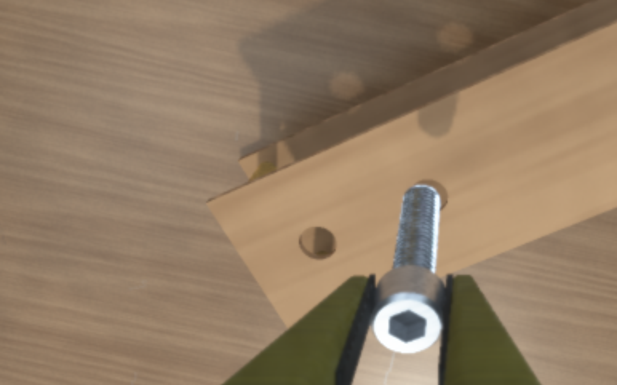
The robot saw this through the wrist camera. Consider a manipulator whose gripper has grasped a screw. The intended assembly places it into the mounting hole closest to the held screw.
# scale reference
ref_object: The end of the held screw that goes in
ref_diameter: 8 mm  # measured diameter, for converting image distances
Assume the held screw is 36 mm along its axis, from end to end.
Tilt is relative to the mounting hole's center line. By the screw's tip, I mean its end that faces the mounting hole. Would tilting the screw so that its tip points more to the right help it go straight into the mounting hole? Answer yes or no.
yes
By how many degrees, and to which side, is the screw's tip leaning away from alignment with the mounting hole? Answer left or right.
4 degrees, left
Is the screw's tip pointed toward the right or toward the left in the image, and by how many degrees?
Toward the left, 4°
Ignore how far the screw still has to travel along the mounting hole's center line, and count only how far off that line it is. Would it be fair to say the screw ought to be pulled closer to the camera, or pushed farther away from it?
pushed
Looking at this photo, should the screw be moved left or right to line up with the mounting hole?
It should be moved right.
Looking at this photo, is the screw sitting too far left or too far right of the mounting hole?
It's sitting too far left.
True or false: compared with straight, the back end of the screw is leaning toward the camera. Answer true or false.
false
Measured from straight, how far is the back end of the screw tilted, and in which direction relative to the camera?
3°, away from the camera
